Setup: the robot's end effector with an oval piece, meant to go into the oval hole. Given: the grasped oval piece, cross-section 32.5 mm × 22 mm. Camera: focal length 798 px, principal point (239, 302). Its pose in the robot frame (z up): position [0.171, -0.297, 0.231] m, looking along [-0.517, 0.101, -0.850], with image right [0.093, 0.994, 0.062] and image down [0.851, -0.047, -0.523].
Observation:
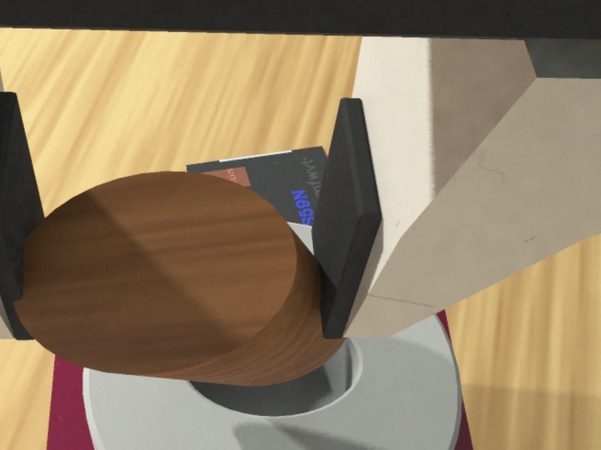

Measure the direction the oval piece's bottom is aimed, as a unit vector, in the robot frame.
[-0.37, 0.33, -0.87]

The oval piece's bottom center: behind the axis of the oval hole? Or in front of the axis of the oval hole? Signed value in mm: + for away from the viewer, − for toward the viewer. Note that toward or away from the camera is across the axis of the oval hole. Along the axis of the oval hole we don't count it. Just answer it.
-1.1

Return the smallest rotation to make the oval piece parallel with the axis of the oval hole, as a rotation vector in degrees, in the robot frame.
[-20, -22, 0]

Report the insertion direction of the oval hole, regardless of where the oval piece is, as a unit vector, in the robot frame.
[0.00, 0.00, -1.00]

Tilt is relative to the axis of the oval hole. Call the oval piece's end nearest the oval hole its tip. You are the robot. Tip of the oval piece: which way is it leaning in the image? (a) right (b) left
a

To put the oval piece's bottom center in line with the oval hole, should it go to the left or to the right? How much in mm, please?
3.7 mm right

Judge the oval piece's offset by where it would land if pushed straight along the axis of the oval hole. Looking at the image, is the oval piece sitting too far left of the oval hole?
Yes

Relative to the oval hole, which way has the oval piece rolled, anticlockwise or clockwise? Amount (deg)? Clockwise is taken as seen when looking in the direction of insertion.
0.0°

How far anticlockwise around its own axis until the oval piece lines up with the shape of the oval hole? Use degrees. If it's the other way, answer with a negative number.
0.0

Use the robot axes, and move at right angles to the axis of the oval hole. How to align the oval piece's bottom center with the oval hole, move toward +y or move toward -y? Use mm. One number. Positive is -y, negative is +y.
-3.8

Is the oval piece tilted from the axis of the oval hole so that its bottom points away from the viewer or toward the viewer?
Away

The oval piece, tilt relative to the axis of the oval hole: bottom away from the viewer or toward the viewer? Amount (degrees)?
27.1° away
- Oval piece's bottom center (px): (257, 322)
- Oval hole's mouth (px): (271, 358)
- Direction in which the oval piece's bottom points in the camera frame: [0.24, 0.12, 0.96]

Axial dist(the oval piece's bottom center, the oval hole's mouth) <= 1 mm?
No
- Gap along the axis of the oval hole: 14.0 mm
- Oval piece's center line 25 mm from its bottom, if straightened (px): (271, 237)
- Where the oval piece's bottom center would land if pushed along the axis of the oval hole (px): (251, 359)
